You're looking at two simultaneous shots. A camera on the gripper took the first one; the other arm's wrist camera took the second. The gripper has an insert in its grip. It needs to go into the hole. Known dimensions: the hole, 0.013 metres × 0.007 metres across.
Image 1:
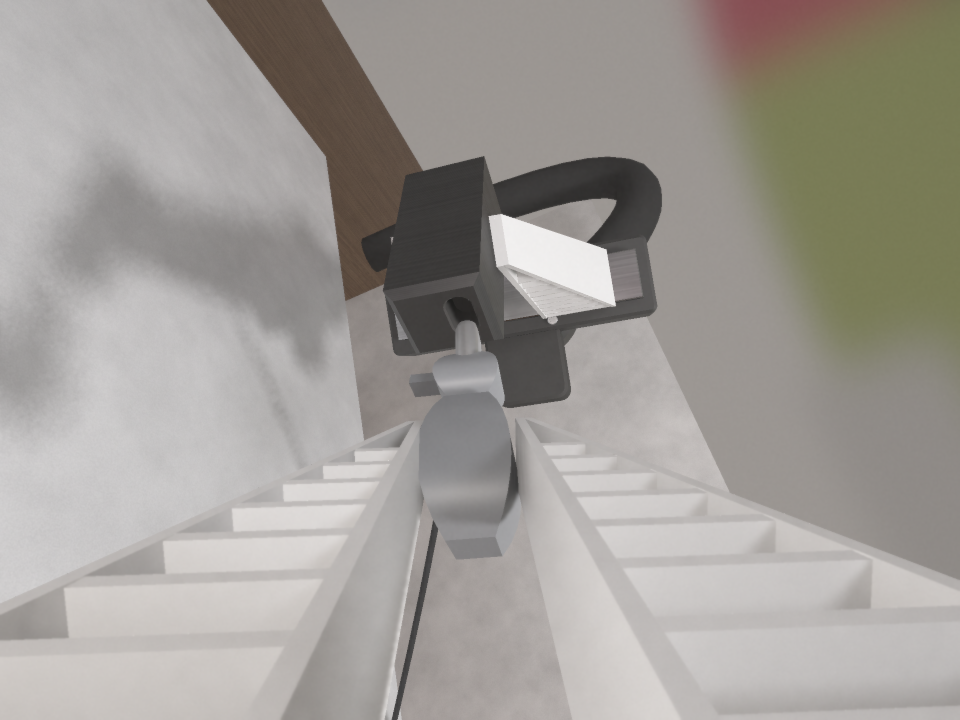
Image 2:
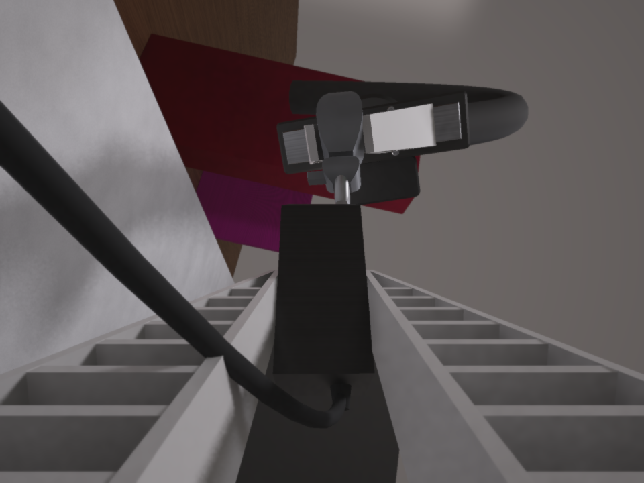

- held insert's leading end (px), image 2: (342,206)
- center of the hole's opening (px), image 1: (462,316)
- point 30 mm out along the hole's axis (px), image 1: (456,410)
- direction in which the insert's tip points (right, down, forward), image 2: [-0.01, 0.90, -0.43]
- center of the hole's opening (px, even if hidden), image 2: (334,223)
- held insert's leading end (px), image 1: (468,332)
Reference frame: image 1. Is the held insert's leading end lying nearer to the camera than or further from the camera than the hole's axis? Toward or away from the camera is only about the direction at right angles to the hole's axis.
nearer
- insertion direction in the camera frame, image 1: [0.03, -0.75, 0.66]
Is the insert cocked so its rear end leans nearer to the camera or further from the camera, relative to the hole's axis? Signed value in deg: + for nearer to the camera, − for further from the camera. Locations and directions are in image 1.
-7
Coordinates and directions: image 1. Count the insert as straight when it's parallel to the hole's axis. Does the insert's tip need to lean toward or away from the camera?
It needs to lean away from the camera.
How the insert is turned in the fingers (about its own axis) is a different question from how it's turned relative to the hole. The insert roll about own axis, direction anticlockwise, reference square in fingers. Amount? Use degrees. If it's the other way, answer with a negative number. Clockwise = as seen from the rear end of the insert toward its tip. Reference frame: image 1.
8
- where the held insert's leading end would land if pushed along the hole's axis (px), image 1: (470,300)
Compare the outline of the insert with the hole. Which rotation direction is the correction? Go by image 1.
Counterclockwise
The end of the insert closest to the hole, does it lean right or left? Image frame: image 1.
It leans left.
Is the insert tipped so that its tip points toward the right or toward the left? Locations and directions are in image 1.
Its tip points toward the left.
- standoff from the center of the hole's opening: 11.2 mm
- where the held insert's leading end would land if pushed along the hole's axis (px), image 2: (343,231)
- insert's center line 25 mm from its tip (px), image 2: (341,153)
